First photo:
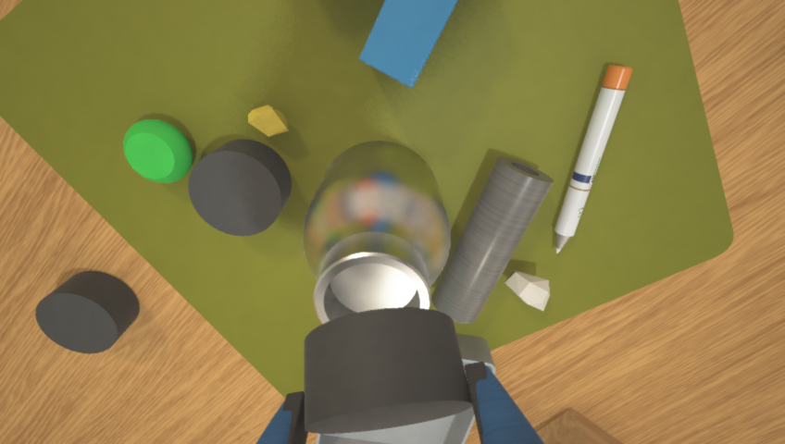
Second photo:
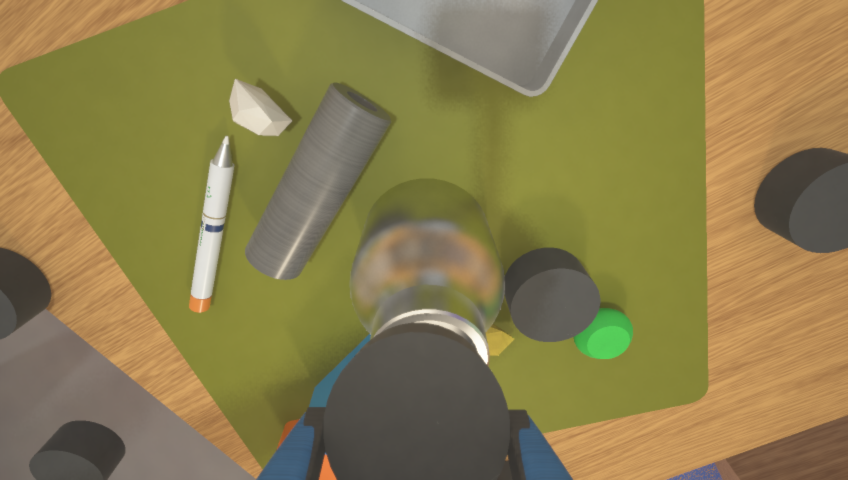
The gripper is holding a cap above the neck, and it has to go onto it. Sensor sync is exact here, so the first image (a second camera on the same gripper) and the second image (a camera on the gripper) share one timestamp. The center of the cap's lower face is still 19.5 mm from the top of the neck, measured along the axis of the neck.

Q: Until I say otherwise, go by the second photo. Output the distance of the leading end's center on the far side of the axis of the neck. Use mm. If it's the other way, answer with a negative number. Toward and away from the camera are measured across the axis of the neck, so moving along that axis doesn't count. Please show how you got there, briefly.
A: The second photo: leading end at (418, 399), neck at (428, 361)
The first photo: leading end at (380, 335), neck at (372, 304)
Let g be the gap along the axis, d the offset away from the second photo's camera, and s the offset to the right in the second photo
s ≈ -4.0 mm
In the second photo it looks 13.1 mm out along the axis: 0.67 g + 0.74 d + 0.01 s = 13.1
In the first photo it looks 11.0 mm out along the axis: 0.62 g - 0.75 d + 0.25 s = 11.0
Solving: g = 19.5 mm, d = 0.1 mm
So: 0.1
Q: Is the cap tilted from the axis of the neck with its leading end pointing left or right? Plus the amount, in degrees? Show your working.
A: Leading end at (418, 399)
20 mm back along its center line: (417, 418)
If it were straight, that would be at (417, 449)
The difference has a component of 0.4 px left
At about 3.19 px/mm, that's 0.4 / 3.19 = 0.1 mm
Its tail end leans asin(0.1 / 20) = 0° that way
So: 0°
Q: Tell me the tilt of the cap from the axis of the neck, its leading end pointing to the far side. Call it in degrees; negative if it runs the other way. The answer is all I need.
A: 31
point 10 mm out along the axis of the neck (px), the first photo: (371, 320)
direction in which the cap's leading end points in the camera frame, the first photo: [-0.13, -0.82, 0.55]
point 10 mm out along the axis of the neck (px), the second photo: (428, 380)
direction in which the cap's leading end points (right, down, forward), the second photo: [0.01, 0.10, 1.00]
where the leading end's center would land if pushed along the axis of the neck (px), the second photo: (418, 361)
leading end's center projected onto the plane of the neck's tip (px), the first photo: (381, 302)
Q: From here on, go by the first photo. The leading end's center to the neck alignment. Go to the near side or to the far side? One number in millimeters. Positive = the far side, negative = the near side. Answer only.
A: 1.3
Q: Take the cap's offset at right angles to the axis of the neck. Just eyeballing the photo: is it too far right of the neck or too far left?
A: It's too far right.
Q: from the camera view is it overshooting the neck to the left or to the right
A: to the right
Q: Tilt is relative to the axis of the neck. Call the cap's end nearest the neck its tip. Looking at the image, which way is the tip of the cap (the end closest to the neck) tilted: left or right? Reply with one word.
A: left
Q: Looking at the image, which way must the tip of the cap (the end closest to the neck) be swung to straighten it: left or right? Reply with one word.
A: right
